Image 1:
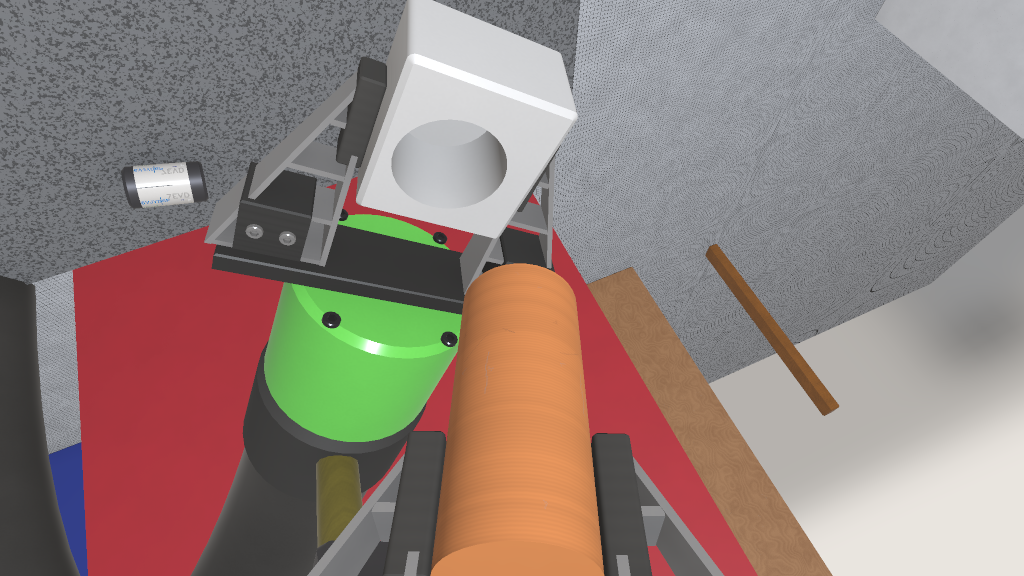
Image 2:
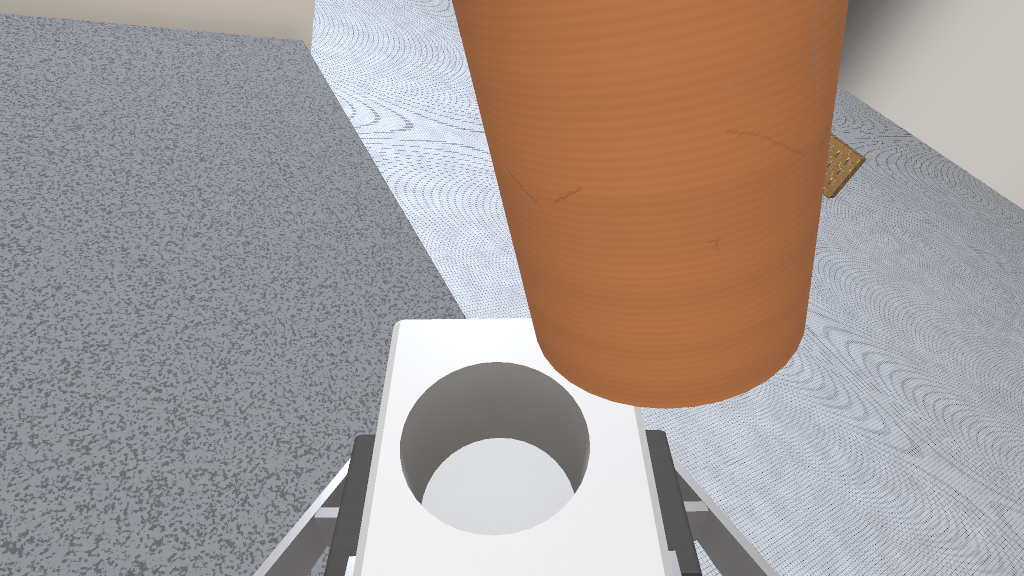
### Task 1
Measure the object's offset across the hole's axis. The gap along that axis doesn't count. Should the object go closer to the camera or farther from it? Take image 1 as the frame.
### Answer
Closer

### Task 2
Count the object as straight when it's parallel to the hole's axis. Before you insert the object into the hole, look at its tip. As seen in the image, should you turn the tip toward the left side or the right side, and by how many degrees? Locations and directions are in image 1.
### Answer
The left side, 6 degrees

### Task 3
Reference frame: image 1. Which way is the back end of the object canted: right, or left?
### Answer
It's canted left.

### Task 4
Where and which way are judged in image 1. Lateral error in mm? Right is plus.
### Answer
12.6 mm

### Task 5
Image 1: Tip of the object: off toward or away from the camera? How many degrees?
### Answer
Away, 13°

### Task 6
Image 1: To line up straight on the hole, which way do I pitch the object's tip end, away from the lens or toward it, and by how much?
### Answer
Toward the lens, 13°
